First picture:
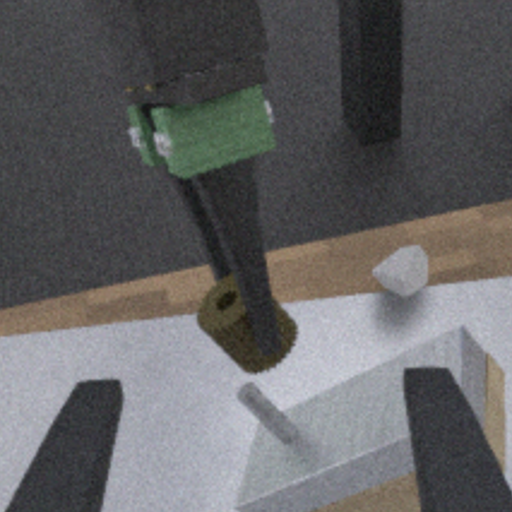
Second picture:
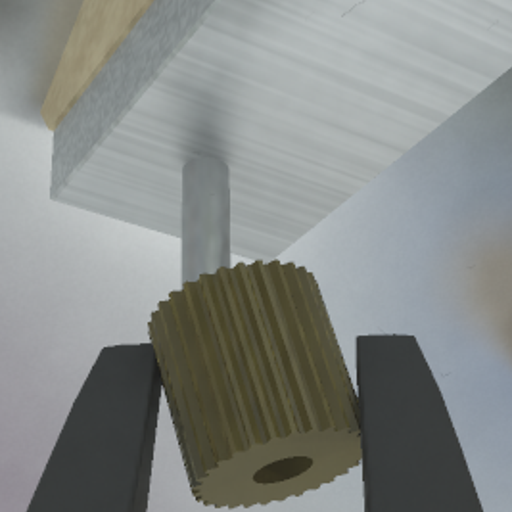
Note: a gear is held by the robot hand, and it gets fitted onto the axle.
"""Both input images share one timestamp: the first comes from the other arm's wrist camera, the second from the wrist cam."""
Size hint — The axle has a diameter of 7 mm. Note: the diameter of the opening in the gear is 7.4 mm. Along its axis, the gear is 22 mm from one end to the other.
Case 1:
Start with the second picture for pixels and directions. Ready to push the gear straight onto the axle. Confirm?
No. Swing the gear's rear end 14° to the left, pivoting on its leading end. Shift the gear 3.5 mm to the left and 15.3 mm further from the camera. Then guide it straight on.
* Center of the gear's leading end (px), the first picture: (268,345)
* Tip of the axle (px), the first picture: (244,389)
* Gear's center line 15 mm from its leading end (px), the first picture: (240,315)
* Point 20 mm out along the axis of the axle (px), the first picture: (202,347)
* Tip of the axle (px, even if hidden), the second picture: (206,312)
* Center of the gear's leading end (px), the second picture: (232,308)
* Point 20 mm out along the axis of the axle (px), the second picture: (207,446)
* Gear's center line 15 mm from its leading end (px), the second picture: (265,414)
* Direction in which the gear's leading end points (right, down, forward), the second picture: [-0.26, -0.87, 0.41]
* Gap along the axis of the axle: 7.6 mm
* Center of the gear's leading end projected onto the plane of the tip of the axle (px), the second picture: (232,256)
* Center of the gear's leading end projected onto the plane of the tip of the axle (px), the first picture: (283,361)
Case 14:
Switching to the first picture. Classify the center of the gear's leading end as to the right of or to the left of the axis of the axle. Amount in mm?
Right, 14.9 mm
